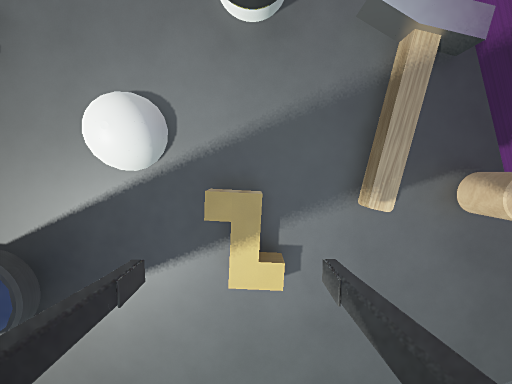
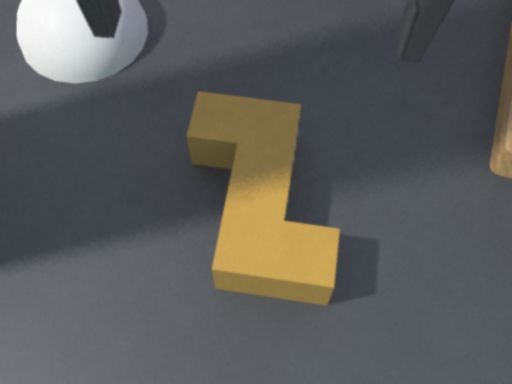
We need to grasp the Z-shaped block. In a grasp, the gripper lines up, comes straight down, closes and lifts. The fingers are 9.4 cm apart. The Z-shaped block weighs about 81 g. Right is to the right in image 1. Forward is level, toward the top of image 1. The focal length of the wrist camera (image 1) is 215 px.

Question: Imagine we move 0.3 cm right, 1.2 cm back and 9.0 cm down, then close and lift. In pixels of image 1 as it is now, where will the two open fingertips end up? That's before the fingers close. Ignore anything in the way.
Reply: (196, 238) and (294, 238)

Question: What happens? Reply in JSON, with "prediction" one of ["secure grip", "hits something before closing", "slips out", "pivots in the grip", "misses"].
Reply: {"prediction": "secure grip"}

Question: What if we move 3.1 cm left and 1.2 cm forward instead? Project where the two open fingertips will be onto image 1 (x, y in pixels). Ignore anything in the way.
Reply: (83, 249) and (263, 248)
